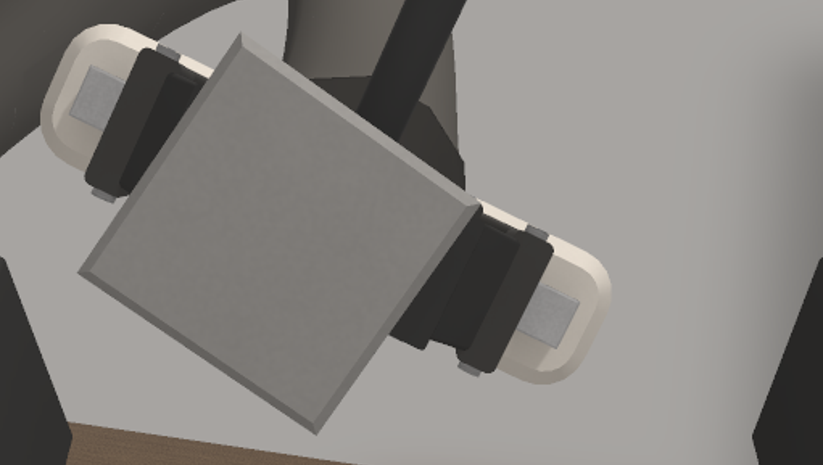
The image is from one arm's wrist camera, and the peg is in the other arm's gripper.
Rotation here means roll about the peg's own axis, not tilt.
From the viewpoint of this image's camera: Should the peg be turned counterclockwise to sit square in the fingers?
yes

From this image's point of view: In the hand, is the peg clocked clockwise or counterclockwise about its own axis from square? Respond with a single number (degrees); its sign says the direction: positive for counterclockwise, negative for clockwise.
-9

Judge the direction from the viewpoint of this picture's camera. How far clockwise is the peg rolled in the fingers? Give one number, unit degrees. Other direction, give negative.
9
